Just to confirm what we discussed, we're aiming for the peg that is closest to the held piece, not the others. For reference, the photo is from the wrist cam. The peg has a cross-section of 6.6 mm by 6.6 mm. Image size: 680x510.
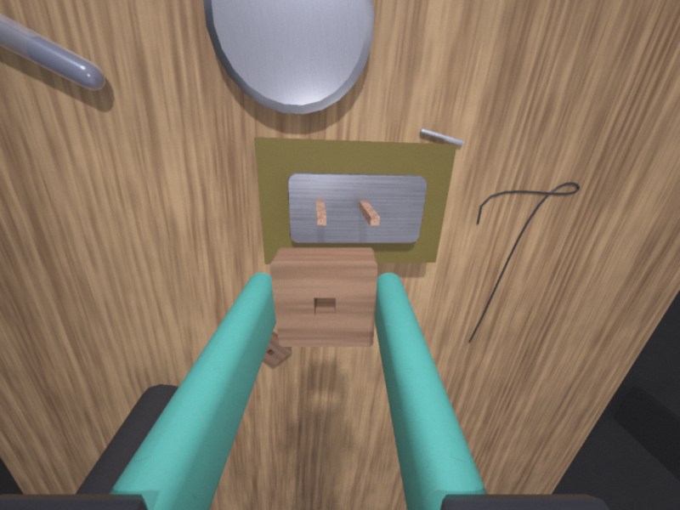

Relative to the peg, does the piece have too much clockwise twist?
No.
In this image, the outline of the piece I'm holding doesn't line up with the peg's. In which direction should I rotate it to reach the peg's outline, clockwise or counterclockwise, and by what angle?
Clockwise, 2°.
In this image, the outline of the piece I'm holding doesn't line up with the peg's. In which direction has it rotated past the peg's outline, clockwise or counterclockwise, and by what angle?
Counterclockwise, 2°.
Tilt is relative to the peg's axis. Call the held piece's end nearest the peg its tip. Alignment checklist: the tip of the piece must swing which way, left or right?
left
